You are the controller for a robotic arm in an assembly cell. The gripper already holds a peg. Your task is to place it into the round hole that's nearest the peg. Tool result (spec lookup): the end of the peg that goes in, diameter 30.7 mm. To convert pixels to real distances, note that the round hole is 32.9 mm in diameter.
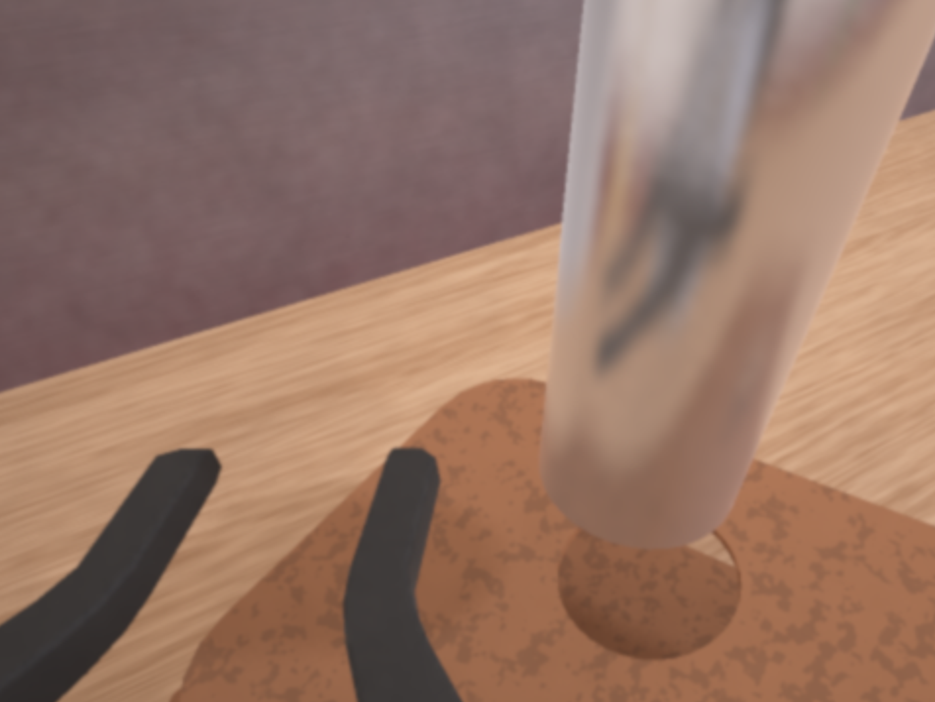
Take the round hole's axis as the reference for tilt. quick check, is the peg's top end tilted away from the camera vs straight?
yes
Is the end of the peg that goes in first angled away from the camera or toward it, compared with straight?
toward
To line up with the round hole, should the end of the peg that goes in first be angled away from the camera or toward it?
away
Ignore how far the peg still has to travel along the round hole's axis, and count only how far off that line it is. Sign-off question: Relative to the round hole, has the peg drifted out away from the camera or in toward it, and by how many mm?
Out away from the camera, 2.2 mm
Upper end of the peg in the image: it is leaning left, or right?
right
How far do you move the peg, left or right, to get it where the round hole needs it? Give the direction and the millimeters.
3.1 mm right
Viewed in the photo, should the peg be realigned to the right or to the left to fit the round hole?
Right
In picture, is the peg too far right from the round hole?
No
